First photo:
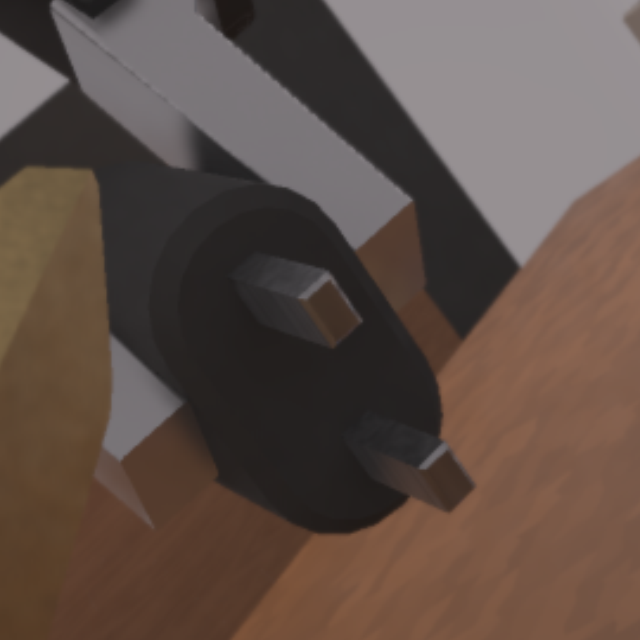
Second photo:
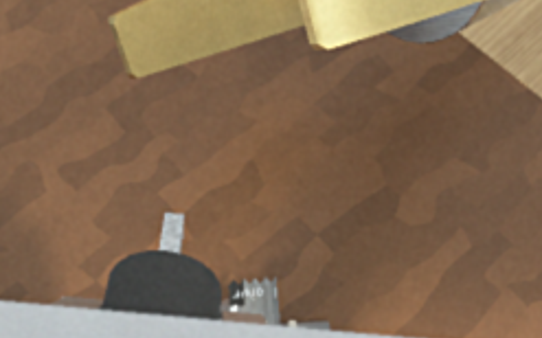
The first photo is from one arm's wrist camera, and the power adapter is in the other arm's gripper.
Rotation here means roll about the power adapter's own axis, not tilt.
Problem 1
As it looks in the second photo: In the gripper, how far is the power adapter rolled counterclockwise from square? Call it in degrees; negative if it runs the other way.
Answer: 0
